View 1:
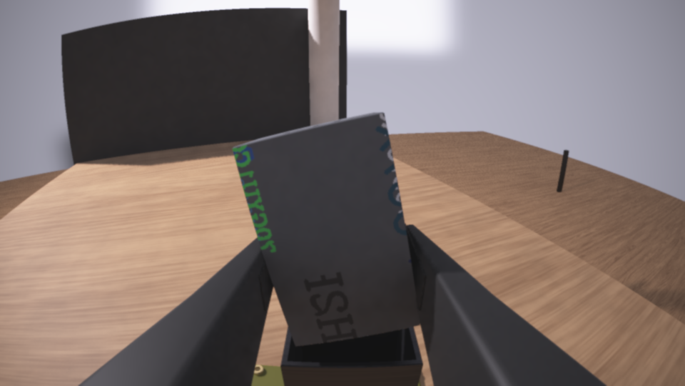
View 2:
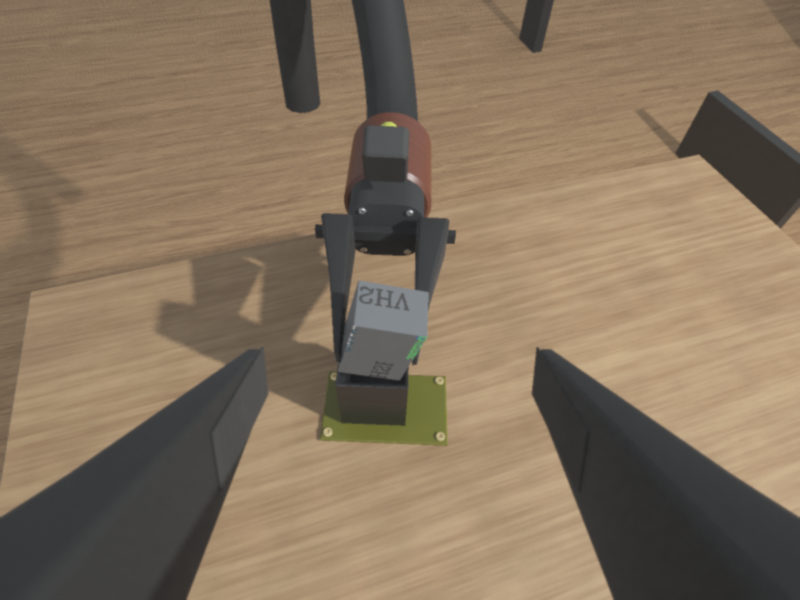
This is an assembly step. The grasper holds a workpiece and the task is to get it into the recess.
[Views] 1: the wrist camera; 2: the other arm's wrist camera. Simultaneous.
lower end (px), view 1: [356, 312]
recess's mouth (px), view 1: [351, 330]
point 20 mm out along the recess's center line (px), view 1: [351, 288]
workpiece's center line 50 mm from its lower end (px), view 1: [323, 177]
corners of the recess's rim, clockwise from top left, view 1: [297, 303], [402, 302], [416, 359], [287, 361]
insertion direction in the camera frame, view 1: [0.00, 0.94, 0.35]
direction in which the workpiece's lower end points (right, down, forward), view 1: [0.21, 0.95, 0.23]
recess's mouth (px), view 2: [373, 362]
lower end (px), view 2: [370, 355]
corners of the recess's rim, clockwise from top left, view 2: [343, 341], [406, 344], [405, 385], [338, 382]
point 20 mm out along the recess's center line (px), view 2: [372, 347]
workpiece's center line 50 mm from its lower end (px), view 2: [386, 321]
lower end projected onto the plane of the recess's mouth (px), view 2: [371, 362]
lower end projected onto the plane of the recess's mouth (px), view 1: [355, 330]
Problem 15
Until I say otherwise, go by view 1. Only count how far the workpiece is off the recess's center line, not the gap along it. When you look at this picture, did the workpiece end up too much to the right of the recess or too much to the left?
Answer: right
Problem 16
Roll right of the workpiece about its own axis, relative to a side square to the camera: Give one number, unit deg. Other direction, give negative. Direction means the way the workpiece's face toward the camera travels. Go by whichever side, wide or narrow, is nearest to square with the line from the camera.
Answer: -6.4
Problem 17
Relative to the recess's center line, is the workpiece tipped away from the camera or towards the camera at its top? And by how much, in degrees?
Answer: away, 5.9°
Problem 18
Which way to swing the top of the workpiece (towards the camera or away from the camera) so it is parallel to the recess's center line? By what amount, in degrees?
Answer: towards, 5.9°
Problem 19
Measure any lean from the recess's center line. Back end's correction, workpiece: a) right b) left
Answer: a
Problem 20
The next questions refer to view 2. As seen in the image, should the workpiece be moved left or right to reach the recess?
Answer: Right
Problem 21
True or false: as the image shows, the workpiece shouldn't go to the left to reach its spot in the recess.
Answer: True
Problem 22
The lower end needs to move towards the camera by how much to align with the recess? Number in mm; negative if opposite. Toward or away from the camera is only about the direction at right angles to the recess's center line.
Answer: 0.2
